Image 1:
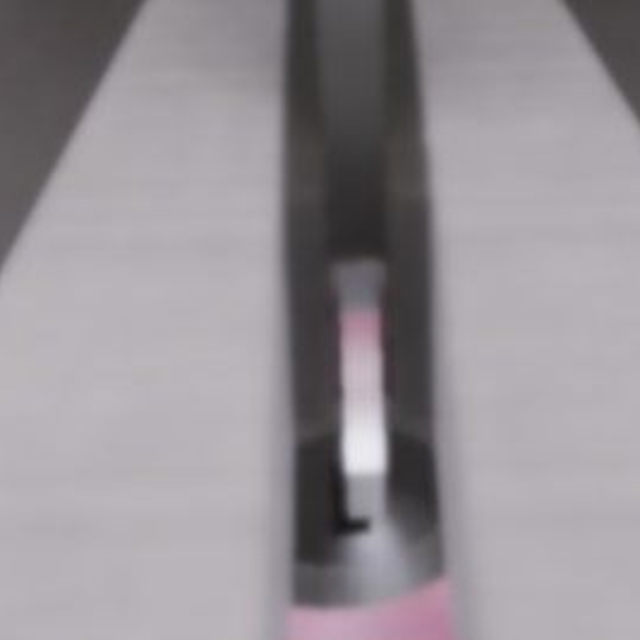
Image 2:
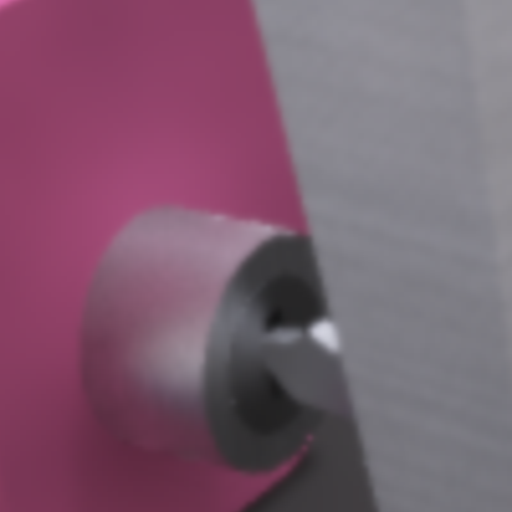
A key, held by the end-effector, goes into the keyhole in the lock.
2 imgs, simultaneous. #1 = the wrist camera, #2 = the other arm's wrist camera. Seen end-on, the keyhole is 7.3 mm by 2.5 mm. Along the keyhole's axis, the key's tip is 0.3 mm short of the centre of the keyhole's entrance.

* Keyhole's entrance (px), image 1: (350, 496)
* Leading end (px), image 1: (366, 505)
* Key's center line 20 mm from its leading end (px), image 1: (357, 229)
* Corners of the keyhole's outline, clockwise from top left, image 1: (330, 460), (369, 455), (372, 534), (330, 539)
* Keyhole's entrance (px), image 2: (276, 354)
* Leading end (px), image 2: (270, 345)
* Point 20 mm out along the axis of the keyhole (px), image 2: (494, 406)
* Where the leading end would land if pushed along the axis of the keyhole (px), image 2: (267, 345)
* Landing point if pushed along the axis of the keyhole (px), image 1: (367, 508)

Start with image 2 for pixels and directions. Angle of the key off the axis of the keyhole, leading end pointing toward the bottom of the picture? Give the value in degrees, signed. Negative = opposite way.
-4

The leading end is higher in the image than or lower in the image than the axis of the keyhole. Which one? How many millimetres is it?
0.6 mm higher

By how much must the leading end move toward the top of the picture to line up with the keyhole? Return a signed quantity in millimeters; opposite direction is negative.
-0.6

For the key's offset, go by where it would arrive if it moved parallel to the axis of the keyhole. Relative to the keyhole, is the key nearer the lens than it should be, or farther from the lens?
Nearer

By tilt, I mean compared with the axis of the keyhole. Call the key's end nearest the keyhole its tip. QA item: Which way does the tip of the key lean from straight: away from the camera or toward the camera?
The tip leans 5° away from the camera.

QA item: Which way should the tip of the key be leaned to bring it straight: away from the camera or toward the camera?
The tip should be leaned 5° toward the camera.
